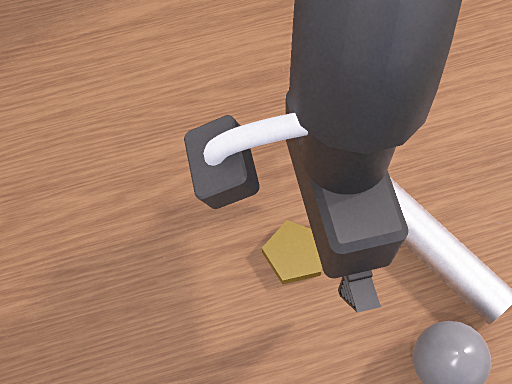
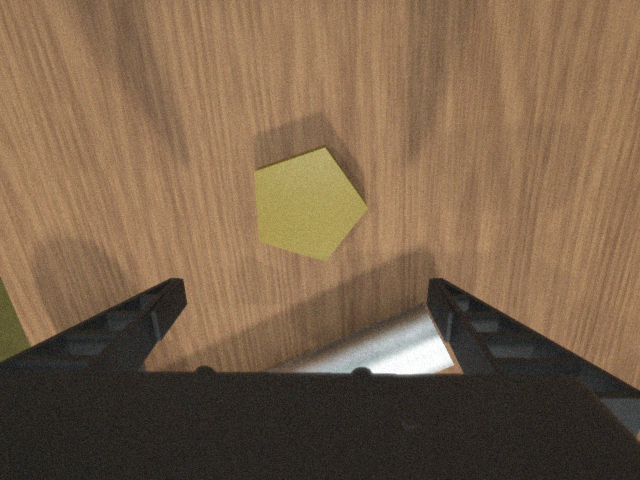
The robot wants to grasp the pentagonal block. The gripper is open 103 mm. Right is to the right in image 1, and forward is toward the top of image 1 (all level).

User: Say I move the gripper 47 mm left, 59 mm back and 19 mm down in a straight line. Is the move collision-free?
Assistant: Yes.
